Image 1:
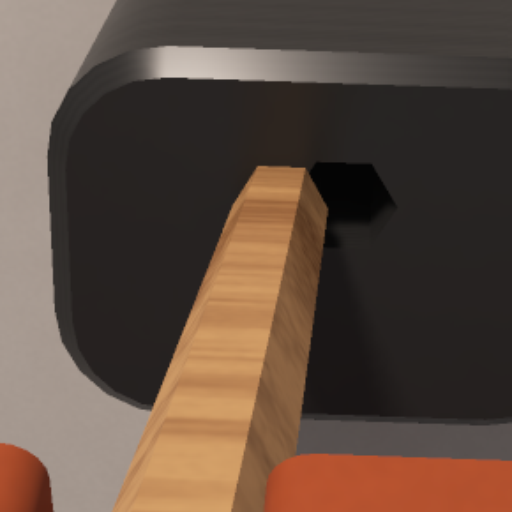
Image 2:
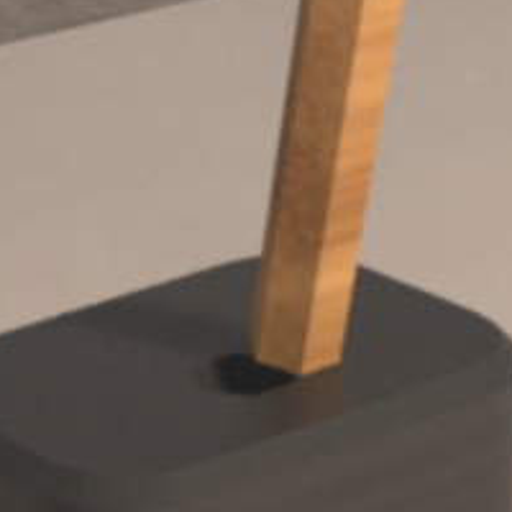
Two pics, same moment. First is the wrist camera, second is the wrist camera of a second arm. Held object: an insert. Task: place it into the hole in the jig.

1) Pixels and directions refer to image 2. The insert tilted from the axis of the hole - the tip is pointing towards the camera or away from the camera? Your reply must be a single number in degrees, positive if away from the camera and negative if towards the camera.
+10.8
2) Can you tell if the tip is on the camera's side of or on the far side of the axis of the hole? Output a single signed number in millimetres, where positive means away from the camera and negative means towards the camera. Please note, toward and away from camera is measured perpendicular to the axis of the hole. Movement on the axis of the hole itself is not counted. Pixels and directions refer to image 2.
+3.0
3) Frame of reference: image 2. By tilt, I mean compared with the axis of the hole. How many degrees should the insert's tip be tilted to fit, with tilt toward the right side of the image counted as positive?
8.0°
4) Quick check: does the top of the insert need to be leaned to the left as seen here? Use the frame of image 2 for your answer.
Yes.
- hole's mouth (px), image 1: (342, 205)
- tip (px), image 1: (280, 207)
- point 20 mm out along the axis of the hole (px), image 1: (331, 341)
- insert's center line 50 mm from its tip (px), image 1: (213, 463)
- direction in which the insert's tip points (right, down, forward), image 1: [-0.01, -0.12, 0.99]
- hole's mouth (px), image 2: (243, 374)
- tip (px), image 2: (293, 347)
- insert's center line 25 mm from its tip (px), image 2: (340, 60)
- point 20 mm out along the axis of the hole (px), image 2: (239, 125)
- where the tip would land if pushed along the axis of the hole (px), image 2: (293, 358)
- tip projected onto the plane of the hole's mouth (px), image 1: (281, 202)
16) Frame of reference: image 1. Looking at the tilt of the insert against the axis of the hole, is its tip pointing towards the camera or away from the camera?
away
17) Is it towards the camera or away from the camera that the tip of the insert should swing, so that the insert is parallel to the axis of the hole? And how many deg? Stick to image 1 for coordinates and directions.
towards, 13.4°
